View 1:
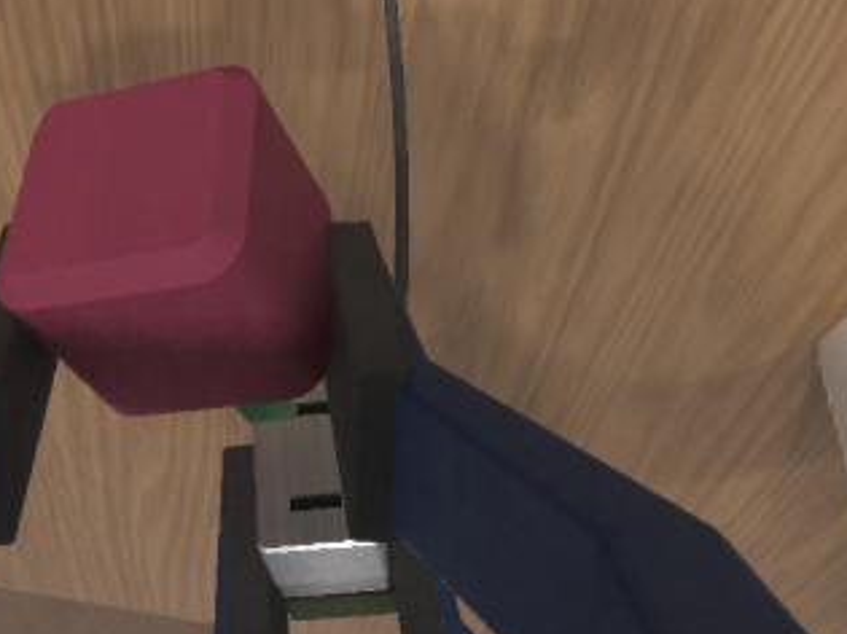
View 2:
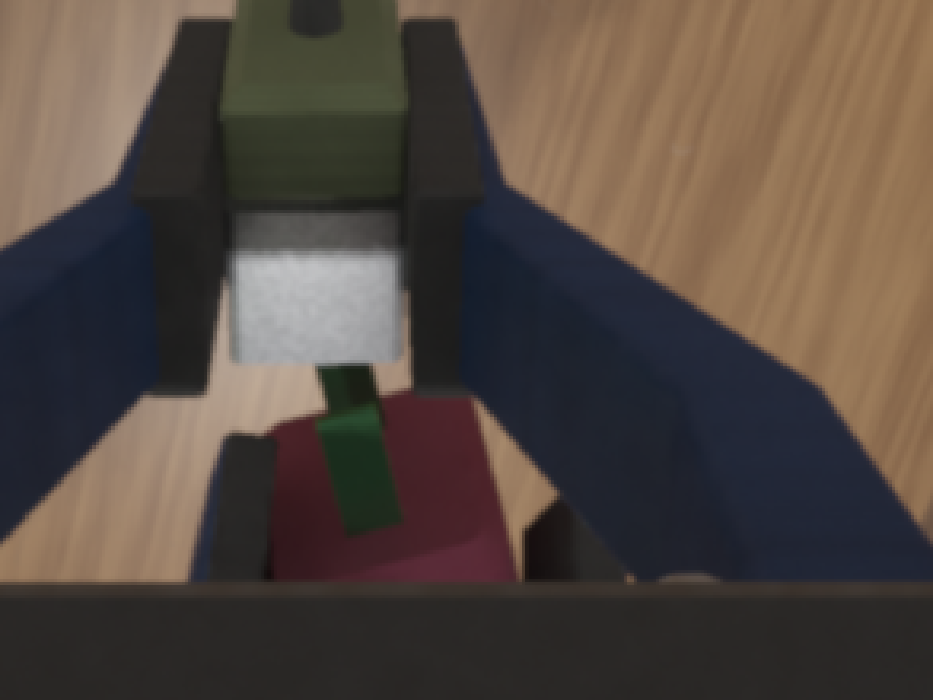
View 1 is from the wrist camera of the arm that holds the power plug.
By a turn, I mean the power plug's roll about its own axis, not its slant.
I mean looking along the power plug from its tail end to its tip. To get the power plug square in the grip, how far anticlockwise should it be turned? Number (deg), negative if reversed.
+5.6

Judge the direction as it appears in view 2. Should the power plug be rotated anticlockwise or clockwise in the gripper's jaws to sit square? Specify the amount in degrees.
Clockwise, 5.6 degrees
